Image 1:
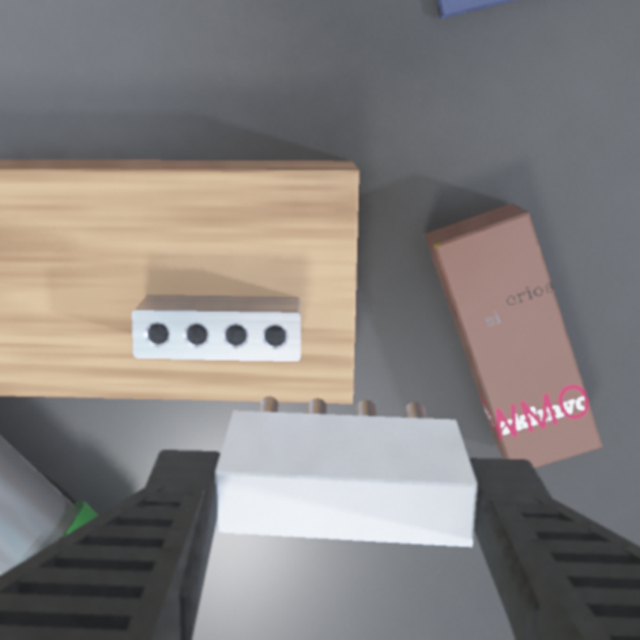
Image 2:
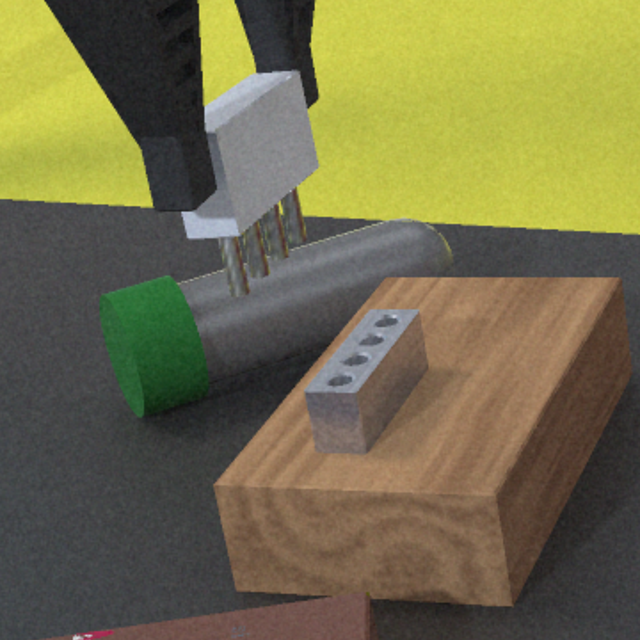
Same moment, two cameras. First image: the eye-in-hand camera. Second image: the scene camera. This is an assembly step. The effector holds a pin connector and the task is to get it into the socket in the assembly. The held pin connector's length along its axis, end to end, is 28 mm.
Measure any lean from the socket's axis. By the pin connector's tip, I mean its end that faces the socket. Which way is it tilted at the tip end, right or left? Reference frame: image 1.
right
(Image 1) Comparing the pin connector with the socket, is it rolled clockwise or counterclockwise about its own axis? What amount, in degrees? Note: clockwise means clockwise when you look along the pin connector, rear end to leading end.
0°
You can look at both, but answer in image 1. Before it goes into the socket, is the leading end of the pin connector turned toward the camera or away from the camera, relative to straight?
toward
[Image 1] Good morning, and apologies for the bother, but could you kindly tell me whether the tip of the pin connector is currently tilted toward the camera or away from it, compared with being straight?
Toward
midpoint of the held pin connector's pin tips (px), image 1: (341, 407)
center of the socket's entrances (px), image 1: (216, 335)
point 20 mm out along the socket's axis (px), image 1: (202, 372)
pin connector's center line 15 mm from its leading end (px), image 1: (342, 454)
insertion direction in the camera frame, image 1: [0.06, -0.20, 0.98]
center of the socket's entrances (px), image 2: (363, 349)
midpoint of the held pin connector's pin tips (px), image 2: (270, 266)
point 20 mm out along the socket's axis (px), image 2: (345, 247)
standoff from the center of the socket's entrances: 27.1 mm
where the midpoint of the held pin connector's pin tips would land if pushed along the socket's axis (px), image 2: (298, 411)
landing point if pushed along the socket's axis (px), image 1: (335, 351)
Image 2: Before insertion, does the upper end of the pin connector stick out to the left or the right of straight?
left
